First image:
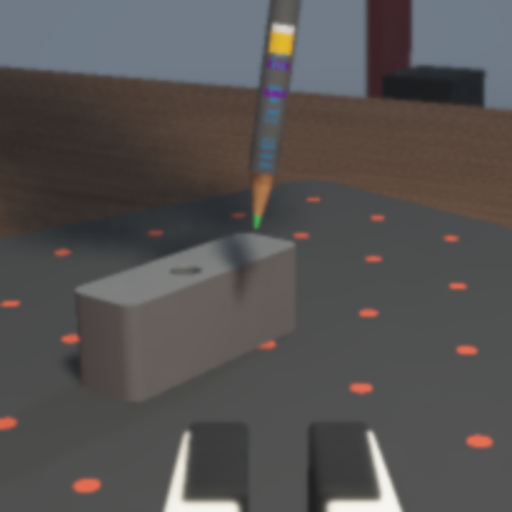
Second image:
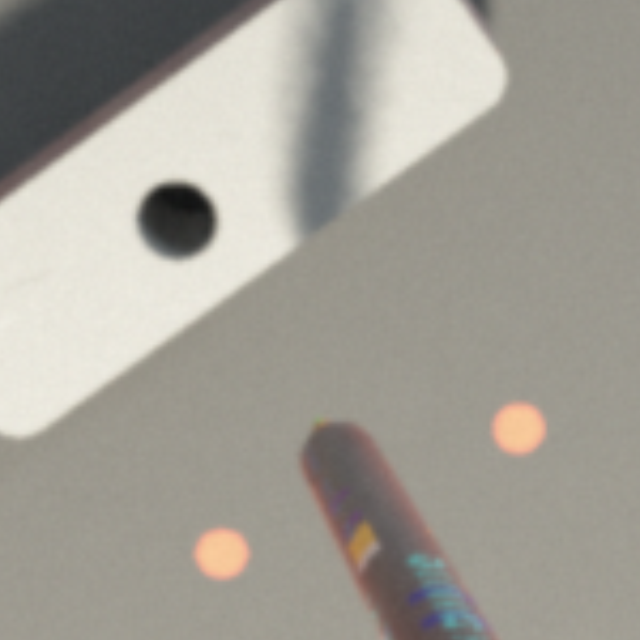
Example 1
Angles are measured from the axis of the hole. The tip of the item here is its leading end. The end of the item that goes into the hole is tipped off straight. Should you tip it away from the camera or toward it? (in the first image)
away
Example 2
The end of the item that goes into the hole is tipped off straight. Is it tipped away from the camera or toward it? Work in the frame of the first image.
toward
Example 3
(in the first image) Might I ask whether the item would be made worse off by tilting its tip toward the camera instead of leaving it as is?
Yes
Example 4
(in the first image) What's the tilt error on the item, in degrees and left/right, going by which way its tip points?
8° left
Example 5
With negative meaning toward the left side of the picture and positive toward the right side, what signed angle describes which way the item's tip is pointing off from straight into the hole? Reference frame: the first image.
-8°
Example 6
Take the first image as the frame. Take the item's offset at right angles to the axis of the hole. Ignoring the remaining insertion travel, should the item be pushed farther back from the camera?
Yes.
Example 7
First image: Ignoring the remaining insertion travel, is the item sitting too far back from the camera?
No.
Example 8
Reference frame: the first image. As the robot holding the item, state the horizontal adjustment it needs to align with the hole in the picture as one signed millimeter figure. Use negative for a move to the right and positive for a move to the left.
+18 mm
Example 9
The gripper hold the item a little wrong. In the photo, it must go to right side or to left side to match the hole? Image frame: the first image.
Left side
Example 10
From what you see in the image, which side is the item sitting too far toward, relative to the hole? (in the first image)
The right
